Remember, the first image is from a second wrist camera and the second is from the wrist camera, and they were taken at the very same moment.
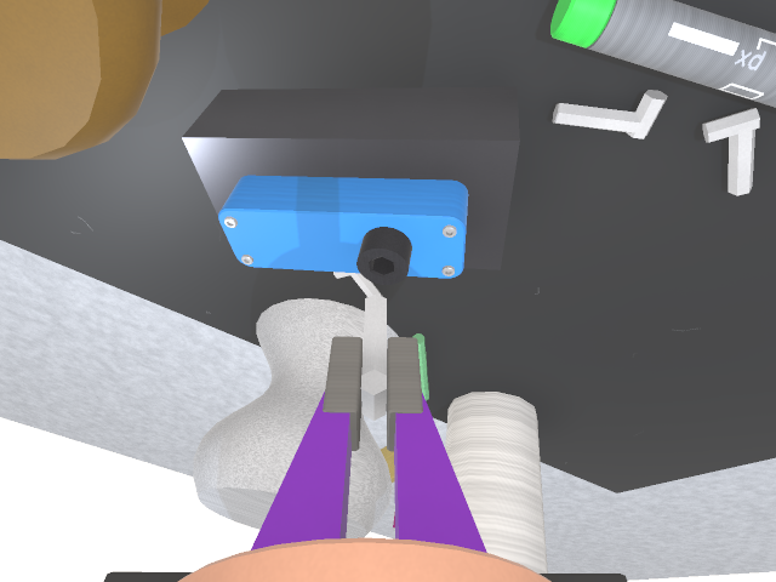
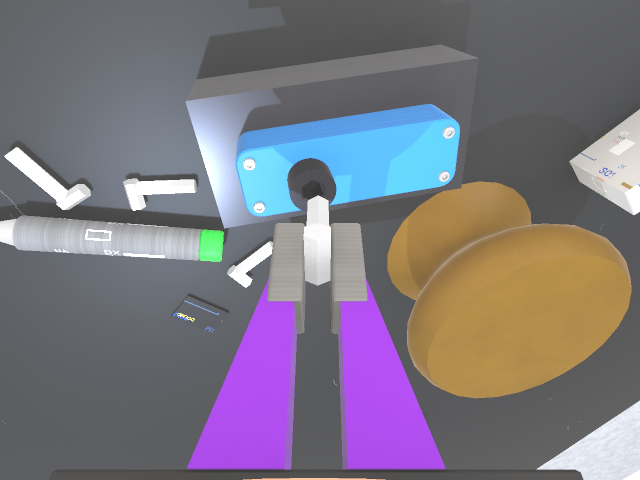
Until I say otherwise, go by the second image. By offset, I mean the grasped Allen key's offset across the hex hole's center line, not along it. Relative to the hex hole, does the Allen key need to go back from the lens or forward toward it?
Back from the lens, 2.0 mm.
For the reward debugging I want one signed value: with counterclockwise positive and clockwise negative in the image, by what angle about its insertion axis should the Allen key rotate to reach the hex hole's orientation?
6°
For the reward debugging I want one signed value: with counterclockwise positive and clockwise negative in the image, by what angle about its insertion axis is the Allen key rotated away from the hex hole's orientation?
-6°
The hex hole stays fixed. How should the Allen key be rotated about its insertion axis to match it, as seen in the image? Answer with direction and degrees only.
counterclockwise 6 degrees
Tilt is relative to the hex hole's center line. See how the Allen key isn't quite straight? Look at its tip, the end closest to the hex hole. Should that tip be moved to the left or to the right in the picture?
Left
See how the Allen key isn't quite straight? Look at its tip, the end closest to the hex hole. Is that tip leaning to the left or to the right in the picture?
Right
